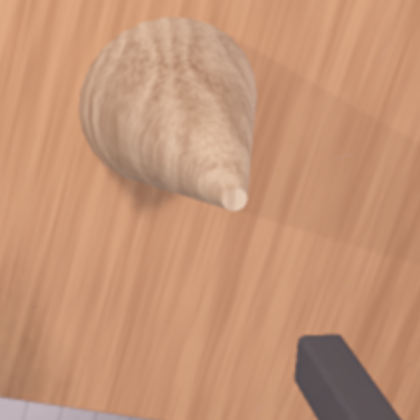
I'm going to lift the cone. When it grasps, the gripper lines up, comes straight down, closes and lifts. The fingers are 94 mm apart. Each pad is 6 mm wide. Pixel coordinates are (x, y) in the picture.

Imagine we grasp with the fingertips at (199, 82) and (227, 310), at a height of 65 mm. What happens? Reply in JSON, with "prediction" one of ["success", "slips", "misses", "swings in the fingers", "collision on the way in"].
{"prediction": "success"}
